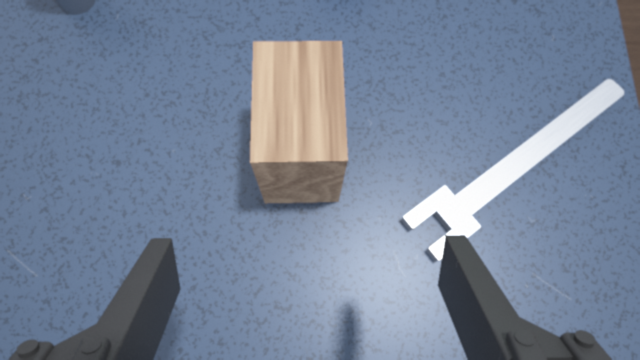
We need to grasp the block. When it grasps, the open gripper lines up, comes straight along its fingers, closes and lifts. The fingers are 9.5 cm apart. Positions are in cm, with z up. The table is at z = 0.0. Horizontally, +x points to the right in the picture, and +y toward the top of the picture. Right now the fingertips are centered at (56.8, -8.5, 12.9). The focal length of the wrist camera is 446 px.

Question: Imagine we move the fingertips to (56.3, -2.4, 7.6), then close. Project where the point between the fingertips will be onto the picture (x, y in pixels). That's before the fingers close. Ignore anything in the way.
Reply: (302, 157)

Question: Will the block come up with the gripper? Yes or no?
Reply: Yes
